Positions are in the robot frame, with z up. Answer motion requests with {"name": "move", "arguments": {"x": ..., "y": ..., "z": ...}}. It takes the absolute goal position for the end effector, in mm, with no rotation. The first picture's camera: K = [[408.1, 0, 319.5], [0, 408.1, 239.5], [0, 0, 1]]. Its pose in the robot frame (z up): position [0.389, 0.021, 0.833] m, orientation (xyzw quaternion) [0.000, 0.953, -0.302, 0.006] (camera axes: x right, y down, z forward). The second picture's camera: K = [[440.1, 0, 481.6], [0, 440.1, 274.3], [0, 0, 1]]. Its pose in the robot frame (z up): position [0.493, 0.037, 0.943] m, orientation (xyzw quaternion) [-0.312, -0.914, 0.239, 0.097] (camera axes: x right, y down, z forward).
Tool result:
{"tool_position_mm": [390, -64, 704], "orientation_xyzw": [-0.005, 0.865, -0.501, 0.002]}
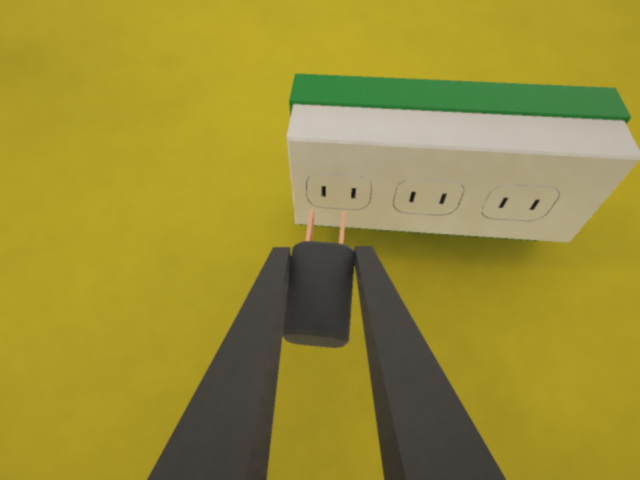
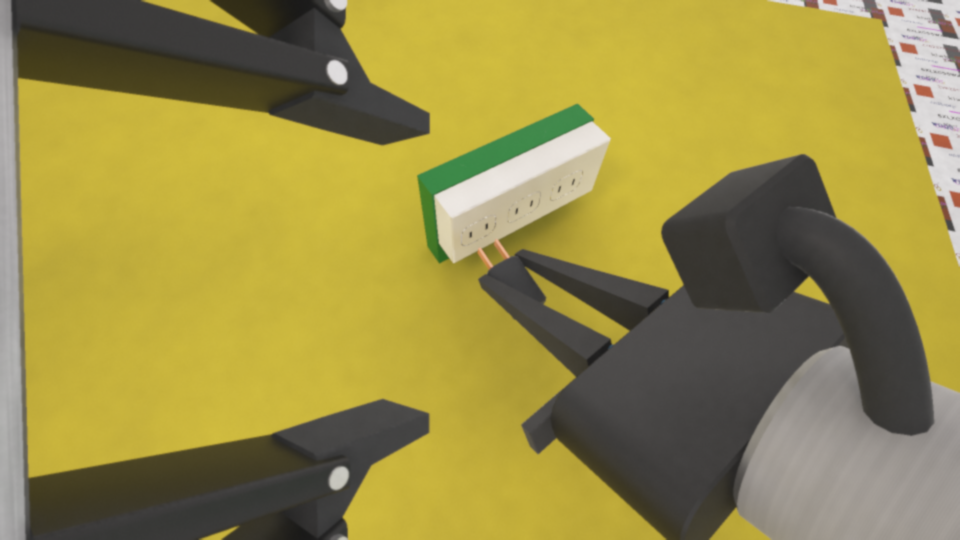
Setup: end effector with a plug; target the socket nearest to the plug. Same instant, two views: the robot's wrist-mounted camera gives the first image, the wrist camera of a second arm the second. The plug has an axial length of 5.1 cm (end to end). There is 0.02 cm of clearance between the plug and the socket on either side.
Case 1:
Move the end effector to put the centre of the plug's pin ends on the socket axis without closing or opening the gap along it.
{"name": "move", "arguments": {"x": 387, "y": -64, "z": 700}}
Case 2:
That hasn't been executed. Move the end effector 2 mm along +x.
{"name": "move", "arguments": {"x": 392, "y": -64, "z": 704}}
